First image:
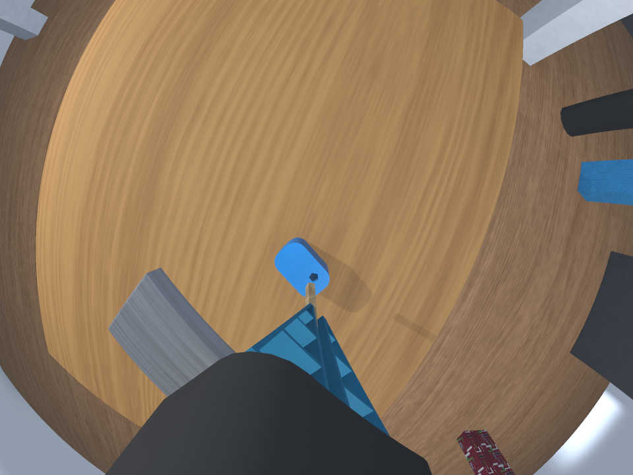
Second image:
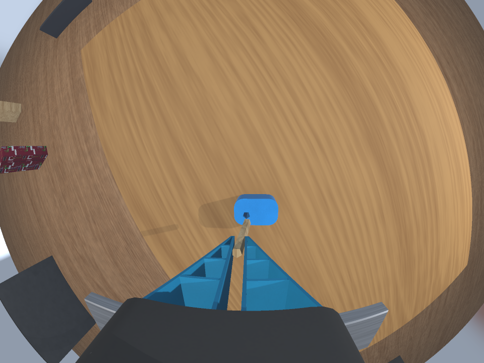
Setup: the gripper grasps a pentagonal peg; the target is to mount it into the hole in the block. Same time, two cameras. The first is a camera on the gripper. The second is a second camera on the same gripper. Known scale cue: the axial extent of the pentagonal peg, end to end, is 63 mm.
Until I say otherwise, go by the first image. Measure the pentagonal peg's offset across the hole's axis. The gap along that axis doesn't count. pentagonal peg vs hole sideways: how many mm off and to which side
1.9 mm, left
